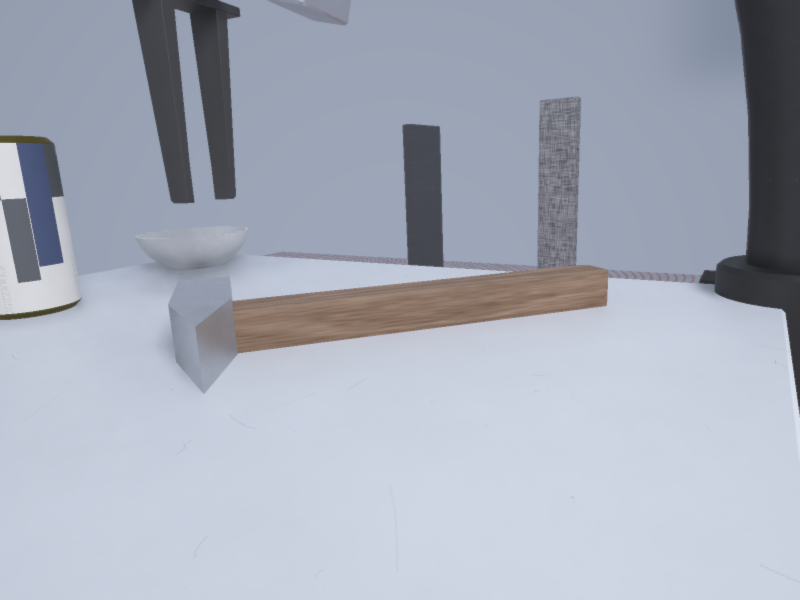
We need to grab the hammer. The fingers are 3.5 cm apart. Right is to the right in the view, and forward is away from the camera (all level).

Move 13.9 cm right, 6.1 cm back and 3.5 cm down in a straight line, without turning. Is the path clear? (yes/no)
yes
